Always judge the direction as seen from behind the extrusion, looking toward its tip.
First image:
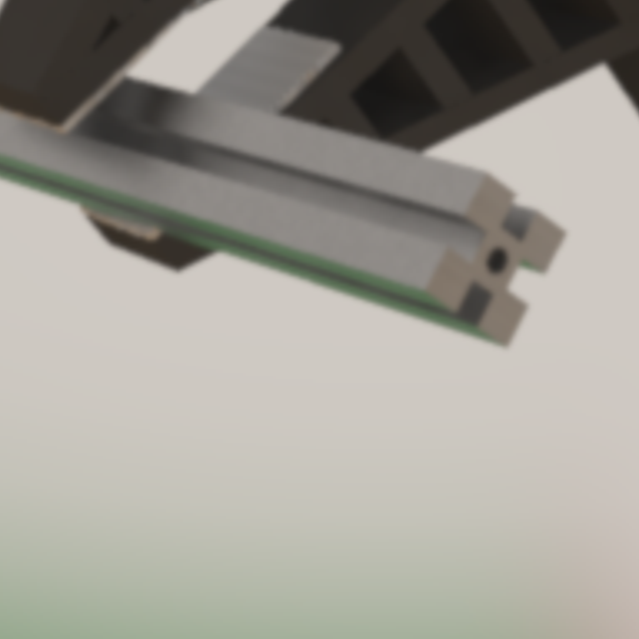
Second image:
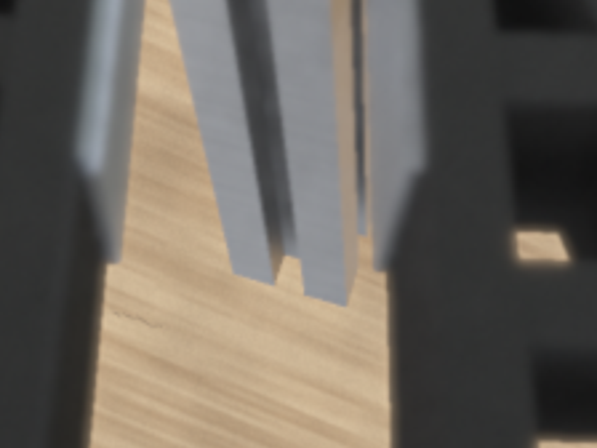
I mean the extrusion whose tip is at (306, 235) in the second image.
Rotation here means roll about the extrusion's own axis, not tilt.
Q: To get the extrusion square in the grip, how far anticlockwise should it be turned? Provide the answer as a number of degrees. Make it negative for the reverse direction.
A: +16.9
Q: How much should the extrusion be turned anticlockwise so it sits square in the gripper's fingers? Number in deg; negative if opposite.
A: +16.9
